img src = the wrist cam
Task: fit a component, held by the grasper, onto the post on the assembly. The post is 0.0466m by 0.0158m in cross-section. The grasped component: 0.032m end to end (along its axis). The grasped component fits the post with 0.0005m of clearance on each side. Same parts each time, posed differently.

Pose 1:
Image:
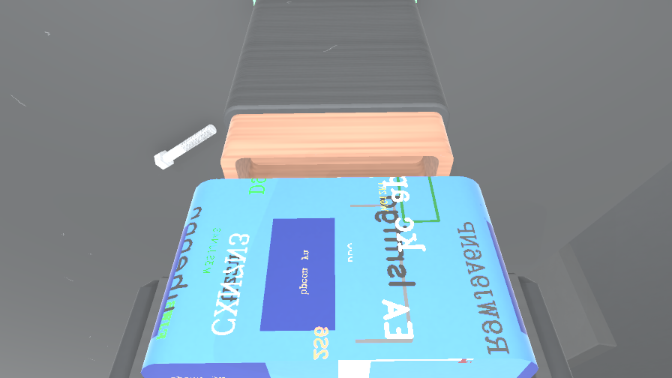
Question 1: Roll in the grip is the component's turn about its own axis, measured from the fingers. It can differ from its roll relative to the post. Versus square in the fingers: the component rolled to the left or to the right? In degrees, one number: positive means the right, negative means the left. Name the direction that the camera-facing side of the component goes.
0
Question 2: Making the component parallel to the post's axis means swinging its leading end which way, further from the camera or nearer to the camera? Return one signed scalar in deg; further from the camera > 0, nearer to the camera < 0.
0
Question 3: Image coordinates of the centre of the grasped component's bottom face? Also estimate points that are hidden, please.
(337, 215)
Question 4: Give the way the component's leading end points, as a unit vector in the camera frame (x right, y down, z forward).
[-0.01, -0.74, 0.67]

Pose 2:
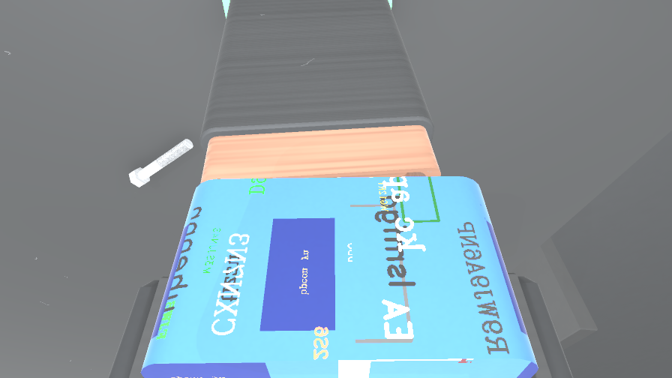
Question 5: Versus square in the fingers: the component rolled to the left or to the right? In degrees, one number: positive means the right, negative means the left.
0
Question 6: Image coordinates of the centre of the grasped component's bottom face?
(337, 215)
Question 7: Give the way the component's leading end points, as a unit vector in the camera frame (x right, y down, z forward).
[-0.01, -0.74, 0.67]
